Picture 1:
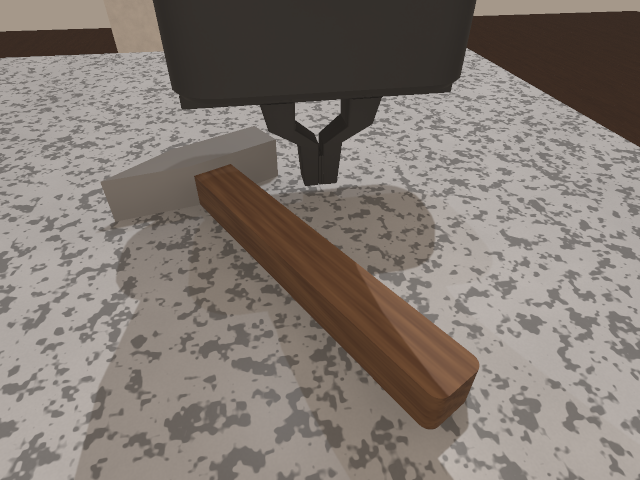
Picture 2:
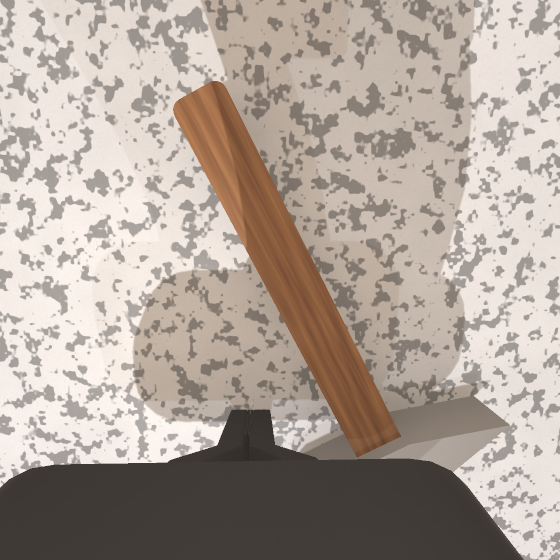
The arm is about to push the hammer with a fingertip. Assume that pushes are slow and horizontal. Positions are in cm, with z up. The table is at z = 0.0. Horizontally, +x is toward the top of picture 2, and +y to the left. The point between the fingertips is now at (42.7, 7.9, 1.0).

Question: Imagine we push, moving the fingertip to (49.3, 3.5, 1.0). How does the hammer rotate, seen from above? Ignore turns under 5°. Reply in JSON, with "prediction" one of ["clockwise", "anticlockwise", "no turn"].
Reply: {"prediction": "clockwise"}

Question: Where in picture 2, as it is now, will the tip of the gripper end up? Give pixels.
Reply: (358, 267)

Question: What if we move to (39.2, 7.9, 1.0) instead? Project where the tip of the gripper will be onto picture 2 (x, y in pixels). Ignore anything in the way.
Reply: (251, 498)

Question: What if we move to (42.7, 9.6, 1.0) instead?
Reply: (210, 425)
